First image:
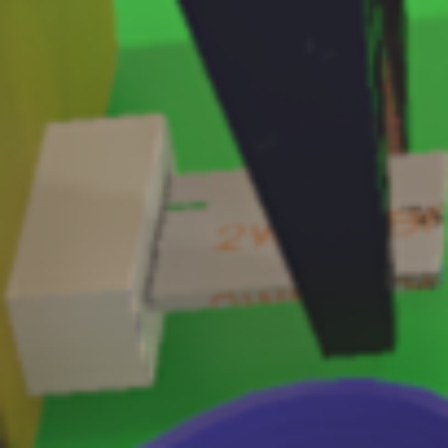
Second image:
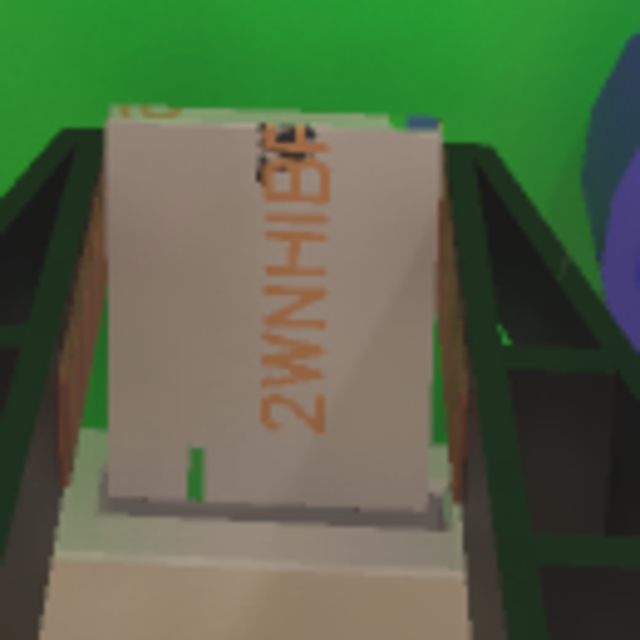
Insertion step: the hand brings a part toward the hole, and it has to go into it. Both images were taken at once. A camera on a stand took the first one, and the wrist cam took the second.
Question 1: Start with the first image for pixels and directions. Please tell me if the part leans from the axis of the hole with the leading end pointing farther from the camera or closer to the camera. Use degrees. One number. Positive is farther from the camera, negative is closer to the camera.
0
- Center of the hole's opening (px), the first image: (159,246)
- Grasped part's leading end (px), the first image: (161,242)
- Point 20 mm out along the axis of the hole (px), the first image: (336,232)
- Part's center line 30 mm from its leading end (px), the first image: (427,219)
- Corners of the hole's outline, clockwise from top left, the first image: (168,169), (174,197), (149,326), (143,299)
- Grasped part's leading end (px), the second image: (267,495)
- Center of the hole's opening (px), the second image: (275,496)
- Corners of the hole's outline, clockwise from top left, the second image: (110,470), (442,486), (445,524), (104,507)
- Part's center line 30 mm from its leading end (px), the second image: (273,142)
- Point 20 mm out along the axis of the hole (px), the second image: (280,264)
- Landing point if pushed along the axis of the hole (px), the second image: (267,497)
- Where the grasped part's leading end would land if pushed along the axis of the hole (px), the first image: (159,243)
